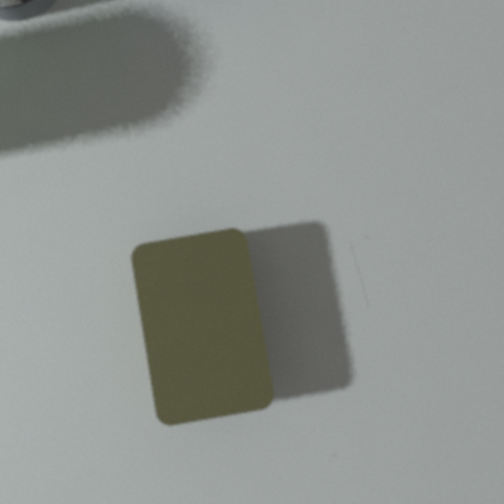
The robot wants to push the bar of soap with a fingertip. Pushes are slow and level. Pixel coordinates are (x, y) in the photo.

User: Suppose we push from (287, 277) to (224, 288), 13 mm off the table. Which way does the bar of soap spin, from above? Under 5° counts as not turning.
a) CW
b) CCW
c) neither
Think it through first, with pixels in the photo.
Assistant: In the photo, it goes mostly left.
The center of mass is at (203, 324).
The push's line passes above the center of mass.
Pushing left, above the center of mass, turns it counterclockwise.
Answer: b
